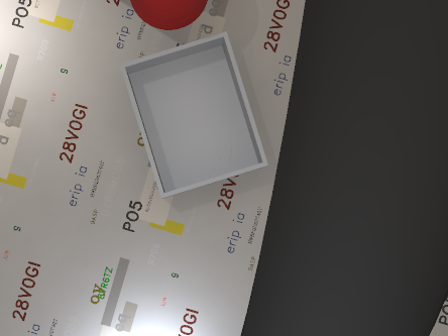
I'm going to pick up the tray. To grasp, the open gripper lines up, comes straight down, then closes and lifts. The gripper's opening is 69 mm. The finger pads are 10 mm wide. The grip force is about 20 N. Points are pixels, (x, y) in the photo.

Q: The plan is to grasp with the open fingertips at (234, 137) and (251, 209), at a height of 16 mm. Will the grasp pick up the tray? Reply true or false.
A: true
